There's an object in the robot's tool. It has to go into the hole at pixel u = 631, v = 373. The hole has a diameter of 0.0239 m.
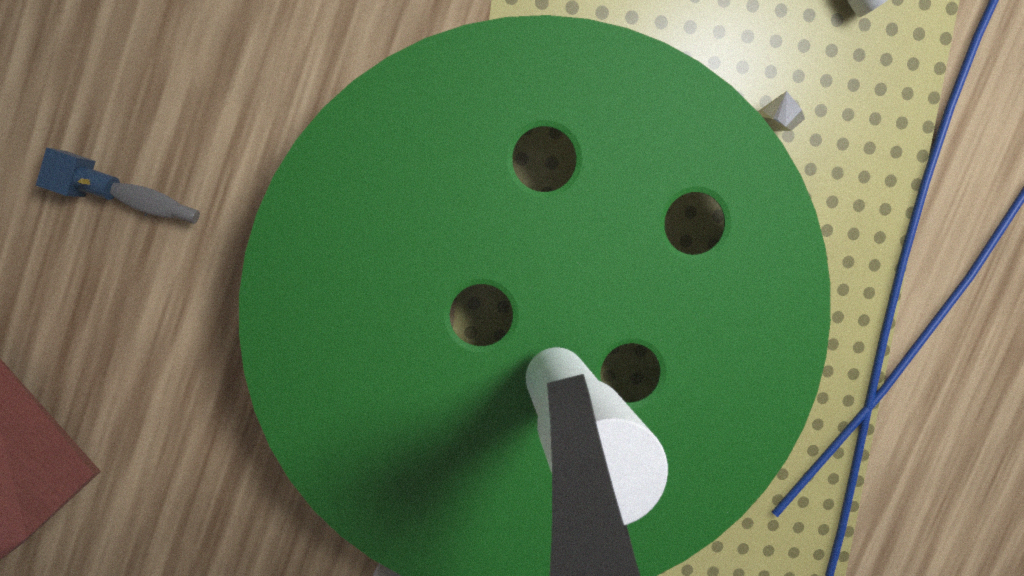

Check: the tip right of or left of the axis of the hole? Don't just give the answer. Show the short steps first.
Tip at (555, 377), hole at (631, 373)
Gap along the axis ≈ 9.4 mm
Pushed straight in, it lands at (552, 370)
Its miss has a component of 79.3 px left
Scale that way ≈ 2.56 px/mm
Offset = 79.3 / 2.56 = 31.0 mm
Answer: left
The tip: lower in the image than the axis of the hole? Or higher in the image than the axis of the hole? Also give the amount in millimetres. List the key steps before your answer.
Tip at (555, 377), hole at (631, 373)
Gap along the axis ≈ 9.4 mm
Pushed straight in, it lands at (552, 370)
Its miss has a component of 4.7 px up in the image
Scale that way ≈ 2.53 px/mm
Offset = 4.7 / 2.53 = 1.9 mm
Answer: higher, 1.9 mm
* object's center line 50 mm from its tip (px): (583, 425)
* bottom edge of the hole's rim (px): (630, 403)
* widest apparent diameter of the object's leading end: 61 px
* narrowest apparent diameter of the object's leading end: 58 px
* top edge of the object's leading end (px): (556, 347)
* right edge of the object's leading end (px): (585, 376)
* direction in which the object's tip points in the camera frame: [-0.08, -0.11, 0.99]
